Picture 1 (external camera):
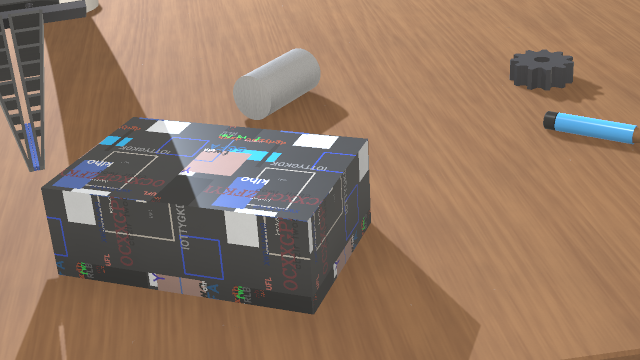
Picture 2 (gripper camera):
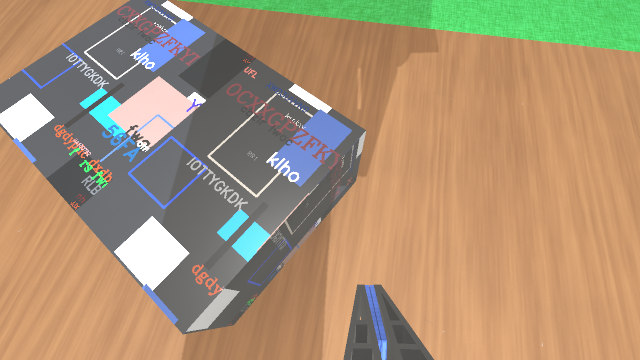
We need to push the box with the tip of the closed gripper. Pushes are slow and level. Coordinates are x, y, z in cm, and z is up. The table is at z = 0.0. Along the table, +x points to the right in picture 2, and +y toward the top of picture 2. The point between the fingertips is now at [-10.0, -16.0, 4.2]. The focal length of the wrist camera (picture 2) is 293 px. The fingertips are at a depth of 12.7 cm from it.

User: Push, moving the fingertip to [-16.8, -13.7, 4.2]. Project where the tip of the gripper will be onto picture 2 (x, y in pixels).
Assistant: [218, 242]

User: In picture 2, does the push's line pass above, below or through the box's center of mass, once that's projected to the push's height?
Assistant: Below it

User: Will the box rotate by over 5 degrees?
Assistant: Yes
